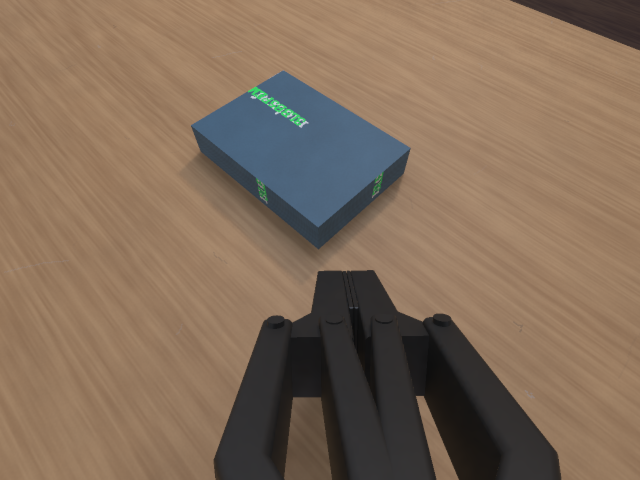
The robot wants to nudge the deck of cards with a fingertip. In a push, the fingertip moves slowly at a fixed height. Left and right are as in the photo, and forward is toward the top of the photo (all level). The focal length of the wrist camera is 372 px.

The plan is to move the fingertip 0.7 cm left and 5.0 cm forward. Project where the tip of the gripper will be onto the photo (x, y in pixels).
(326, 191)

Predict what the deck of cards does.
It slides along with almost no turn.

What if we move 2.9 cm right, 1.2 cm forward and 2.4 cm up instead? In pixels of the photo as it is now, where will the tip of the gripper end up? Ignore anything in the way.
(433, 232)
